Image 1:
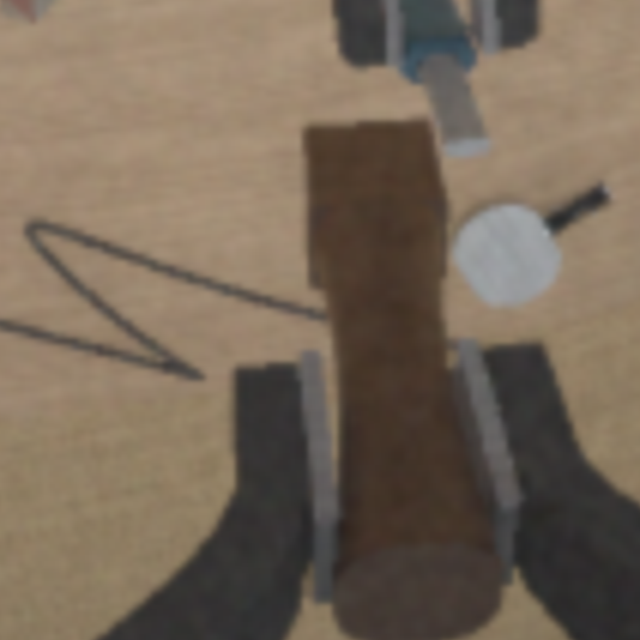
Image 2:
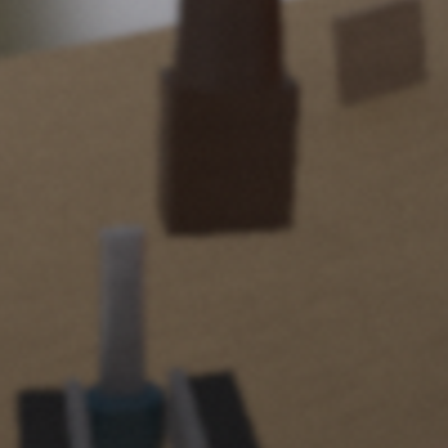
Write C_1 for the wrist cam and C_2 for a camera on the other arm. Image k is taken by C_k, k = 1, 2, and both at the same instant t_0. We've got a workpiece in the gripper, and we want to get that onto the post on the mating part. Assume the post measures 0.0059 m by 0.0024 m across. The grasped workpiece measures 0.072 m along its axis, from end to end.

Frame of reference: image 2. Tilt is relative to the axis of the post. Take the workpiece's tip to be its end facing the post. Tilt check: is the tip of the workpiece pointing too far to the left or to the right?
left

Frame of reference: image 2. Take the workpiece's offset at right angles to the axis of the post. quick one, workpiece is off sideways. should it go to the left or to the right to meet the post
to the left
